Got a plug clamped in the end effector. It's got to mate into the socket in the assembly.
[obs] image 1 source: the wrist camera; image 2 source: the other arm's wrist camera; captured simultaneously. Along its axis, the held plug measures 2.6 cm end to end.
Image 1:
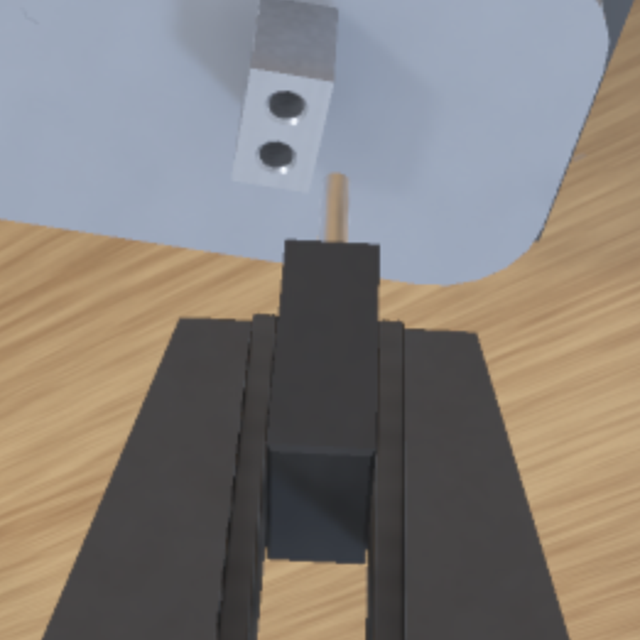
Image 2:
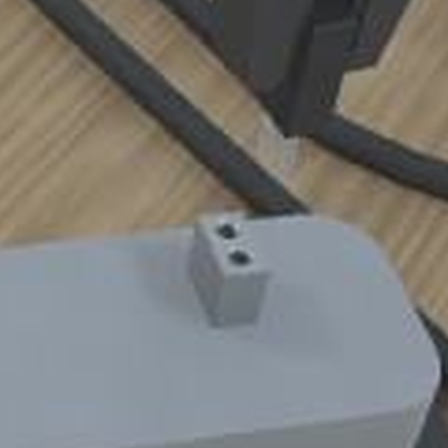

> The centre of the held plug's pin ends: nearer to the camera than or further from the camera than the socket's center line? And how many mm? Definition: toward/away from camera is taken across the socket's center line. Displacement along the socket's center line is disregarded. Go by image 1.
nearer, 2.4 mm
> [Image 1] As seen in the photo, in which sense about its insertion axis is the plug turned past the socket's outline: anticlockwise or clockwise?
anticlockwise
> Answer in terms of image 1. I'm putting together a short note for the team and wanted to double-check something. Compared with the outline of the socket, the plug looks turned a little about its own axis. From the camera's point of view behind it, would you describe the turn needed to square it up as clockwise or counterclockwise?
Clockwise
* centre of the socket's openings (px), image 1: [280, 133]
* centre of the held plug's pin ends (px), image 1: [334, 210]
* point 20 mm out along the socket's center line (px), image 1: [261, 319]
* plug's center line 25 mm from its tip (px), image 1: [319, 498]
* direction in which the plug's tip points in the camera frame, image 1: [0.04, -0.68, 0.73]
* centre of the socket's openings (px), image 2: [233, 243]
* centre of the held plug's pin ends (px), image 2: [272, 161]
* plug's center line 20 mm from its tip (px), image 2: [304, 36]
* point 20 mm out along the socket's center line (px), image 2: [262, 125]
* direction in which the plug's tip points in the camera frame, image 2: [-0.10, 0.66, 0.74]
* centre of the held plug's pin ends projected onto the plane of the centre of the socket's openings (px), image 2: [256, 225]
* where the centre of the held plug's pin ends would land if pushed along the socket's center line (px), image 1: [340, 113]
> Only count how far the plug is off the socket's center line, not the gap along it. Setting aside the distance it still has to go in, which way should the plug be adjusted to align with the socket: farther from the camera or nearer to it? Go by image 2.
Nearer
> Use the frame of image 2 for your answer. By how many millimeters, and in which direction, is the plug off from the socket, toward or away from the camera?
4.5 mm away from the camera
